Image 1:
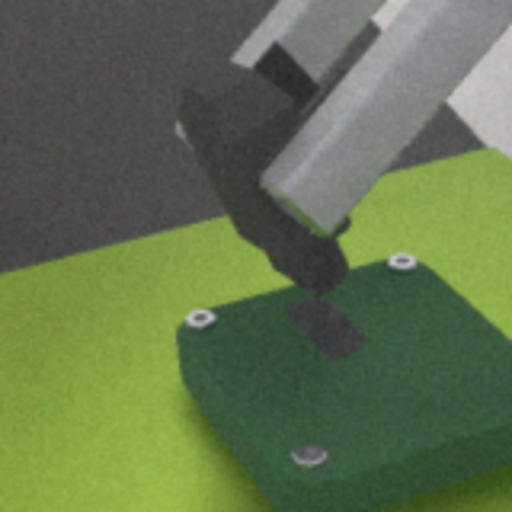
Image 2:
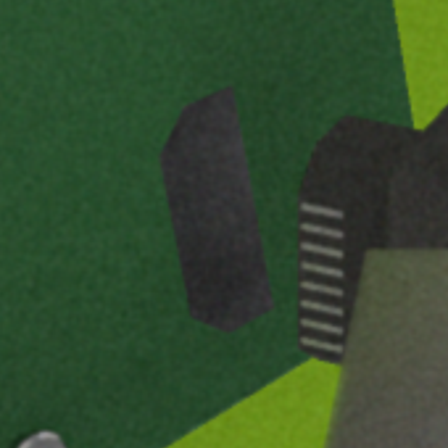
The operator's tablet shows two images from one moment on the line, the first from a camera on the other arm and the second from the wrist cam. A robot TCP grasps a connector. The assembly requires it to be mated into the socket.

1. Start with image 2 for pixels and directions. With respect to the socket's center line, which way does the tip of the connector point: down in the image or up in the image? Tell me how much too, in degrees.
Up, 0.9°

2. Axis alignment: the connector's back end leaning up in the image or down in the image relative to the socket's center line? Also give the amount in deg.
Down, 0.9°

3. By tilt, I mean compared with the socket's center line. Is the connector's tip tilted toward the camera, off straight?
Yes.

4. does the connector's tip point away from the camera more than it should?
no

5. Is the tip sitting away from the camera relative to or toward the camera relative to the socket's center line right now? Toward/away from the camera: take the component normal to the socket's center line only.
Away

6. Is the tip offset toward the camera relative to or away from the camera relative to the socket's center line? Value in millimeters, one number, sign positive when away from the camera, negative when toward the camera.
2
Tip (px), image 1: [314, 271]
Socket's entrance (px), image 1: [327, 326]
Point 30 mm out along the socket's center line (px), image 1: [321, 173]
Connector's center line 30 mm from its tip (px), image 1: [239, 122]
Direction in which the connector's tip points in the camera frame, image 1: [0.42, 0.73, 0.54]
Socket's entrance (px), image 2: [215, 217]
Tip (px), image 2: [319, 247]
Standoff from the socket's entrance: 11 mm
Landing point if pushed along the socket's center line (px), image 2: [229, 229]
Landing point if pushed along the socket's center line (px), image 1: [317, 324]
